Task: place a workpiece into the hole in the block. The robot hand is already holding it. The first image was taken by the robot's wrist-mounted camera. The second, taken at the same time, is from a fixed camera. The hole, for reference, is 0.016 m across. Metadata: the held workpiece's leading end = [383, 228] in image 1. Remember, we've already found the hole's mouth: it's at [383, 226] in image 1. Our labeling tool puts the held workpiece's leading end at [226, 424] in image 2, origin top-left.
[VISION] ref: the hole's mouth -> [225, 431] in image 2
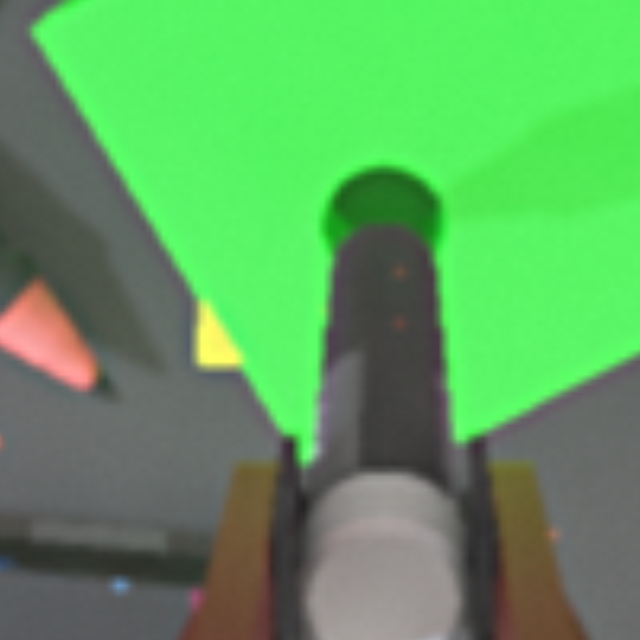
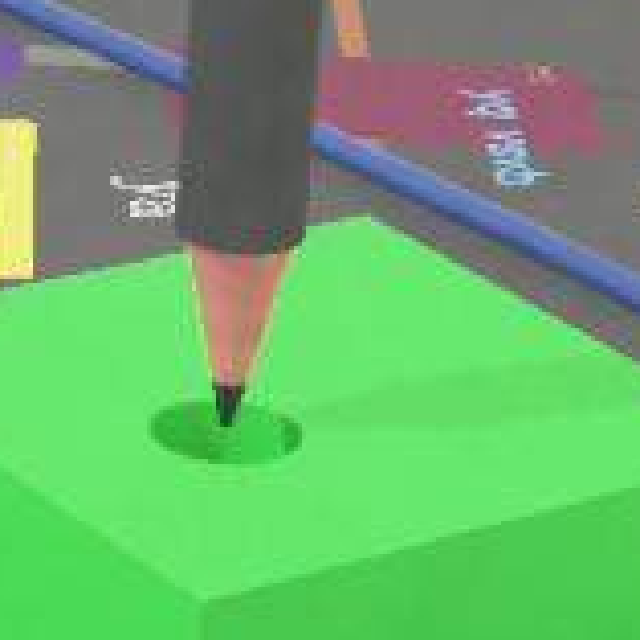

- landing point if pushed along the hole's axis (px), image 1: [383, 226]
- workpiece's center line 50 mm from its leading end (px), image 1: [383, 364]
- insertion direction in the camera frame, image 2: [-0.09, 0.89, 0.45]
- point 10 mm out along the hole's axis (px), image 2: [232, 341]
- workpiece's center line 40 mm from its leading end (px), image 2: [252, 51]
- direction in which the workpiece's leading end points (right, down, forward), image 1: [0.00, -0.42, 0.91]
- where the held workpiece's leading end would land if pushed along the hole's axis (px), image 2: [225, 431]
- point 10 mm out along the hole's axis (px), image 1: [383, 249]
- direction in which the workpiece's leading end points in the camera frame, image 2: [-0.09, 0.89, 0.45]
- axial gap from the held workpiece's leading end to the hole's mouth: 0.8 mm

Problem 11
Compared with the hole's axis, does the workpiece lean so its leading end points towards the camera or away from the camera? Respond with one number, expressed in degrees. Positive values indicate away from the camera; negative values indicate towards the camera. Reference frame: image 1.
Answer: 0
